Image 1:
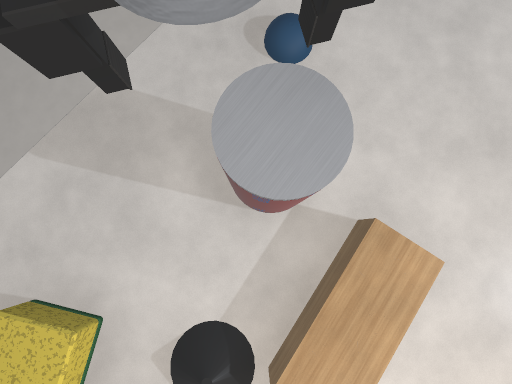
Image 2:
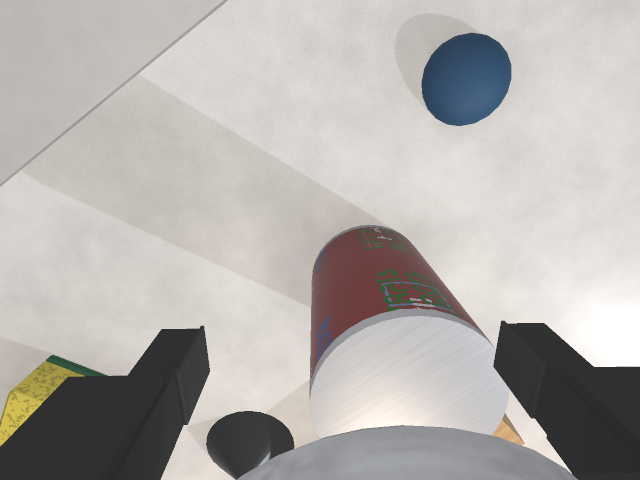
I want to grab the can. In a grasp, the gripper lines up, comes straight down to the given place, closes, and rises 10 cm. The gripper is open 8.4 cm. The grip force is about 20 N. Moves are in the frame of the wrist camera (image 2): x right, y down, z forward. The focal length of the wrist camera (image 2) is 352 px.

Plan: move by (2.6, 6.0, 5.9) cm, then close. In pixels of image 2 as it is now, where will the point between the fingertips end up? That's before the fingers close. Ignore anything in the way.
(398, 439)

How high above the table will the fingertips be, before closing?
9.1 cm

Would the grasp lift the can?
No

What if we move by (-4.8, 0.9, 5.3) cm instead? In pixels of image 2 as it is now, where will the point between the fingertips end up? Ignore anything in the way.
(231, 329)

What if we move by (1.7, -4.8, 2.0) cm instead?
(396, 189)
